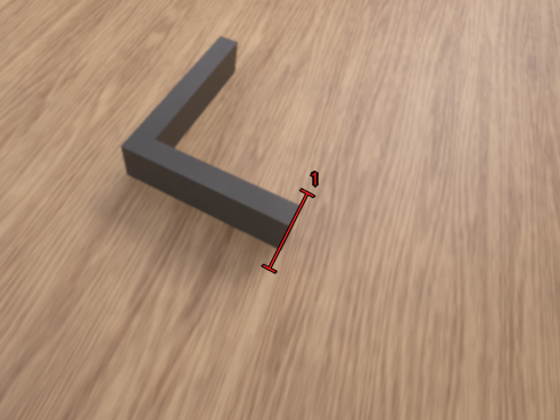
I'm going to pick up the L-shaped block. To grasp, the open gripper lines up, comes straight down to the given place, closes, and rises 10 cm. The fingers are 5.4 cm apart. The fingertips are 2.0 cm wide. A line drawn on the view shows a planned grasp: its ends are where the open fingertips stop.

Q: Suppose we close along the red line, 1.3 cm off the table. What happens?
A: It's held firmly, and lifts cleanly.
